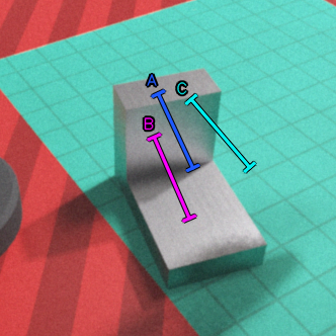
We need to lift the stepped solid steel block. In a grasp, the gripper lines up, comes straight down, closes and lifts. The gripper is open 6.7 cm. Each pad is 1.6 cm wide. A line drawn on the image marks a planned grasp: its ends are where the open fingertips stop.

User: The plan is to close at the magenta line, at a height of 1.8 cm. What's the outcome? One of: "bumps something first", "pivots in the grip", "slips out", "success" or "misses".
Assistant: success
